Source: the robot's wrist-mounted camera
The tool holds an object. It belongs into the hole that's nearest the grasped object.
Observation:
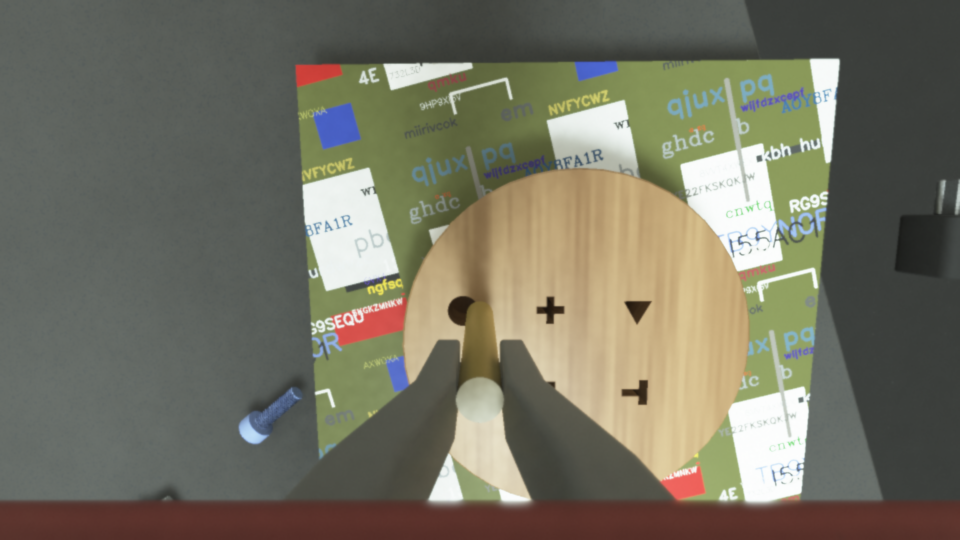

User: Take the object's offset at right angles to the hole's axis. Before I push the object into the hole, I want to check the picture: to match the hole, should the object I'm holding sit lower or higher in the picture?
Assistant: higher
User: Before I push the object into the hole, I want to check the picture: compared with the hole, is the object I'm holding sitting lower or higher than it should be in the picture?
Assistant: lower
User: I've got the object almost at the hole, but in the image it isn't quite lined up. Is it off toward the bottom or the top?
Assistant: bottom
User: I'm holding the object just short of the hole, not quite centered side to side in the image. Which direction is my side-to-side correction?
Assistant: Leftward.
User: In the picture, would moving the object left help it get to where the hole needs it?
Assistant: Yes
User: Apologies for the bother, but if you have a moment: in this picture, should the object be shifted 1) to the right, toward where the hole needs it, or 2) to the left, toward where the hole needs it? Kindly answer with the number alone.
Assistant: 2
